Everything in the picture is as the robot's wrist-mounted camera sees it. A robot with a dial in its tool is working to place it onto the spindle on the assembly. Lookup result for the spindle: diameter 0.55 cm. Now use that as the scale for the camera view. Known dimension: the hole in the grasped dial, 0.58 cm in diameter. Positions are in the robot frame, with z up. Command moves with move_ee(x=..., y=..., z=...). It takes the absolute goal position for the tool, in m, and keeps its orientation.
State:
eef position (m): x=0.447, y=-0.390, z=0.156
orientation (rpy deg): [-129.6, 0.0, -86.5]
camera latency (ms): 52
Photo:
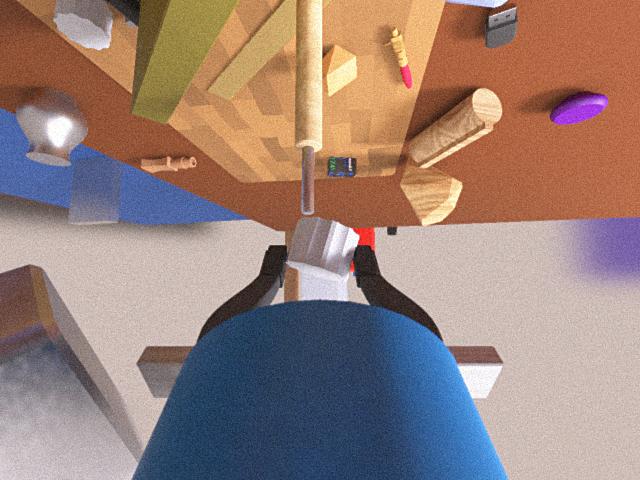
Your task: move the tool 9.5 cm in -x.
move_ee(x=0.352, y=-0.390, z=0.156)
